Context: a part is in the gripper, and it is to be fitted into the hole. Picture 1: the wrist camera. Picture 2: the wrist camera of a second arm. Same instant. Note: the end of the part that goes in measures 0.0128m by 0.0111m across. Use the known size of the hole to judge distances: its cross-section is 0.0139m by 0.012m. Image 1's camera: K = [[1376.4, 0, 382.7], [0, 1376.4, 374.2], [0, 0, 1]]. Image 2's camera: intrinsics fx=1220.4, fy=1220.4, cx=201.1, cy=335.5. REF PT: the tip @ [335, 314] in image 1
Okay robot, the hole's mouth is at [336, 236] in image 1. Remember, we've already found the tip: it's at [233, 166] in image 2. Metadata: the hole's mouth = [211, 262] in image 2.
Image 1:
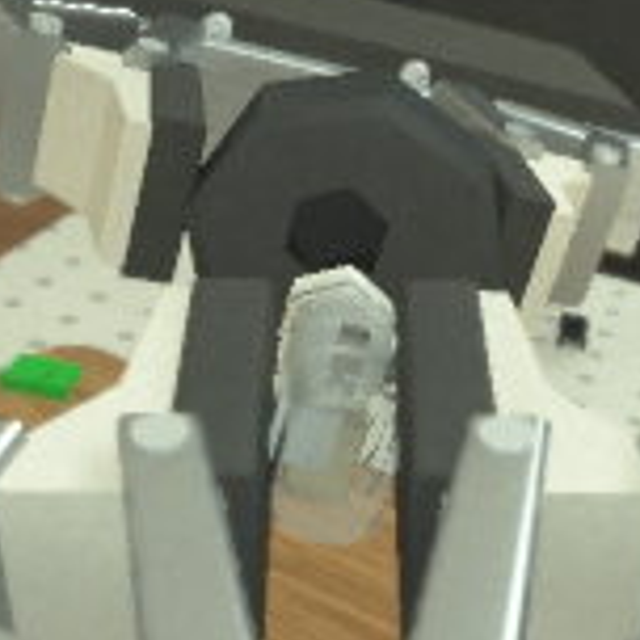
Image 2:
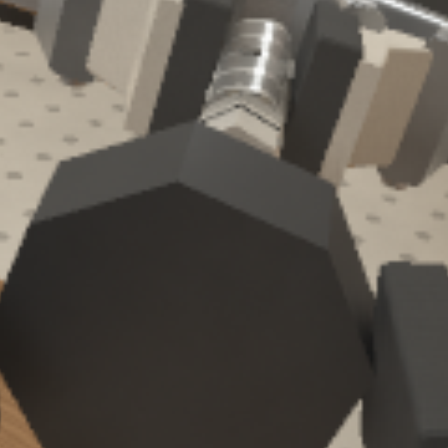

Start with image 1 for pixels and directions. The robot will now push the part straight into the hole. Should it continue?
Yes. It's lined up and straight, so push it straight in.
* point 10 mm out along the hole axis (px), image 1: [335, 266]
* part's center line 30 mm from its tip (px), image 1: [335, 446]
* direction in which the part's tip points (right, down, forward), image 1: [-0.03, -0.44, 0.90]
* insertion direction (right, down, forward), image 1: [-0.03, -0.44, 0.90]
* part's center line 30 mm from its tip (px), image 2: [254, 76]
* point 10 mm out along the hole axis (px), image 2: [221, 220]
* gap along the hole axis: 24 mm
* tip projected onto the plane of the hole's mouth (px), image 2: [211, 262]
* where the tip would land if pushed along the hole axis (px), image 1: [336, 237]
